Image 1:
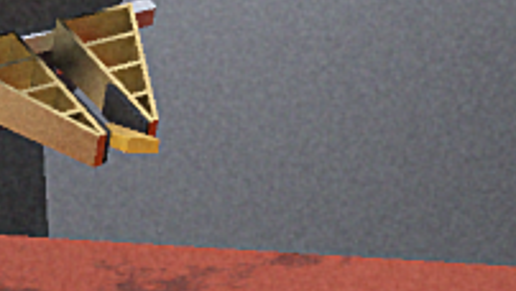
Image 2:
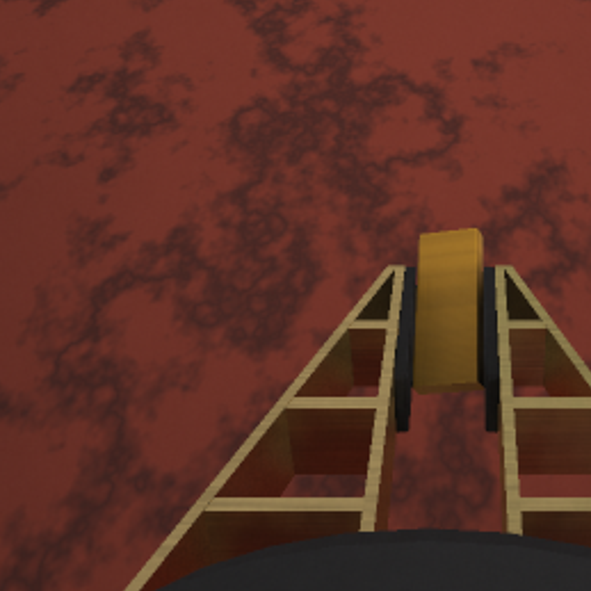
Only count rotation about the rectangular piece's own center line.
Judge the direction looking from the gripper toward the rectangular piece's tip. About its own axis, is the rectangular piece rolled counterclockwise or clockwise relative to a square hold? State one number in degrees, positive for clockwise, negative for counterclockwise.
-15.0
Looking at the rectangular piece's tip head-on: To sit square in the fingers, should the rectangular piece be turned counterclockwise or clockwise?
counterclockwise
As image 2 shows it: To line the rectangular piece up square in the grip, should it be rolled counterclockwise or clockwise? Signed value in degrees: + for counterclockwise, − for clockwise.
-15.0
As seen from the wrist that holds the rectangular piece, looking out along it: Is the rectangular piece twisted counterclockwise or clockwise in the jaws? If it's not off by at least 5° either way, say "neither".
counterclockwise
